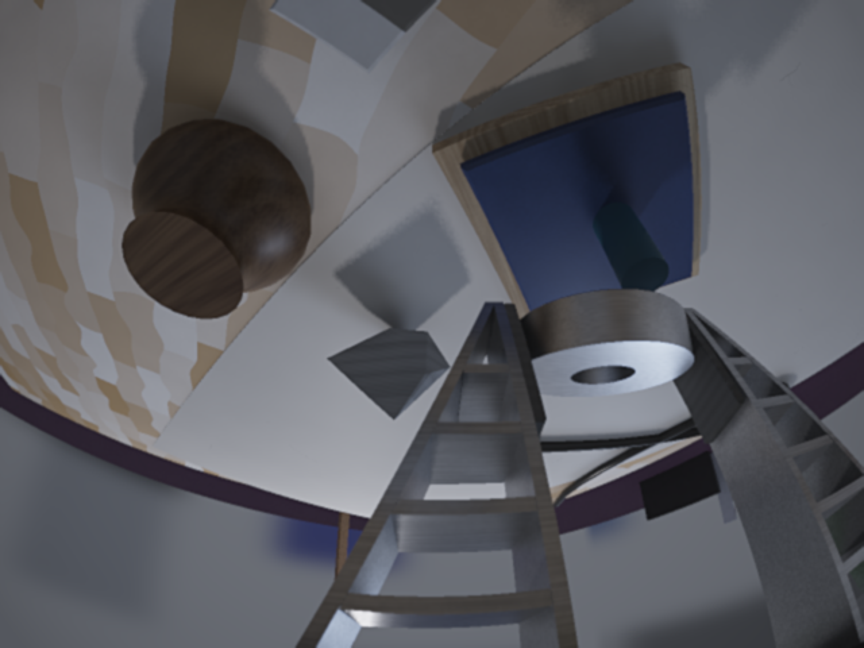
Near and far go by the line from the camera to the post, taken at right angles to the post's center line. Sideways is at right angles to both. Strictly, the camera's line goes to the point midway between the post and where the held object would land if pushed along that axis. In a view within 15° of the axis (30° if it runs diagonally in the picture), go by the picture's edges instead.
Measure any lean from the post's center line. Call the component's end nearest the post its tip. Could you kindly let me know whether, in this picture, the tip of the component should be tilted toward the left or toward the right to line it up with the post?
The tip should be tilted toward the left.

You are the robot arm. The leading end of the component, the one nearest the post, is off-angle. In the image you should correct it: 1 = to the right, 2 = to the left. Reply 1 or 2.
2

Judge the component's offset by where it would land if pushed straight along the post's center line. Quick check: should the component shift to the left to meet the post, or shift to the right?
It should shift to the right.

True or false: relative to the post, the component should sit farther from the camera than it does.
False

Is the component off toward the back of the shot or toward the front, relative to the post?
Toward the back

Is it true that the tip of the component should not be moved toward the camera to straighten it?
Yes

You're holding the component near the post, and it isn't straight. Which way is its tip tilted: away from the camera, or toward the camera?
toward
